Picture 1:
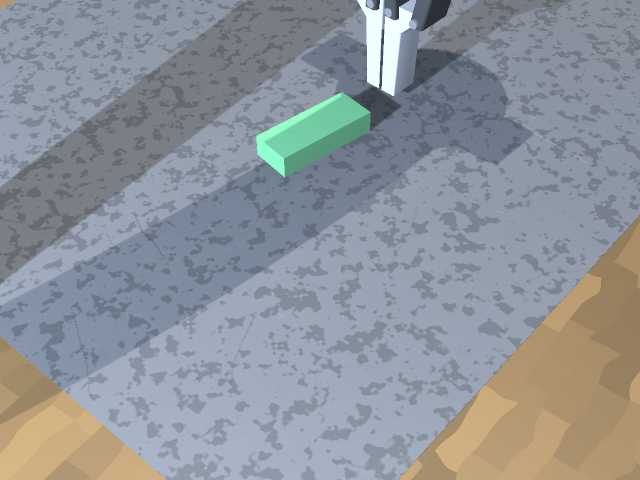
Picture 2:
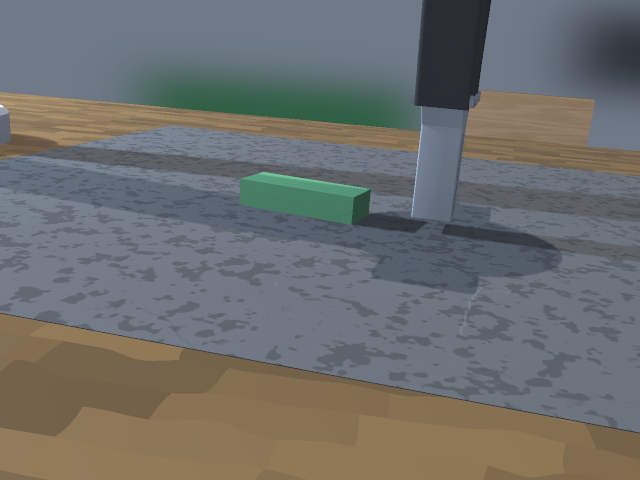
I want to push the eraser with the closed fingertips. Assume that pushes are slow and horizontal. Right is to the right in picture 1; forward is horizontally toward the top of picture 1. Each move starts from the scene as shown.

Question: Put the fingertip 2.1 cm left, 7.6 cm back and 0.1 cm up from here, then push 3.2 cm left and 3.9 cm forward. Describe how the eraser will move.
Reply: It slides, and turns clockwise by about 45° (seen from above).

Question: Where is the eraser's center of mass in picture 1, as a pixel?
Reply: [314, 133]

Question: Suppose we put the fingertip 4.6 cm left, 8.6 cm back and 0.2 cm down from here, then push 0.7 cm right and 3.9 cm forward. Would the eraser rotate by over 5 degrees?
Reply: Yes

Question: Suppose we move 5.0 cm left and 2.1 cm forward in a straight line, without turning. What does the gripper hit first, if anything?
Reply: Nothing

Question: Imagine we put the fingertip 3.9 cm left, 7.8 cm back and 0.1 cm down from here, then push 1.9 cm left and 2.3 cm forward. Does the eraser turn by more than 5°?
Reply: Yes
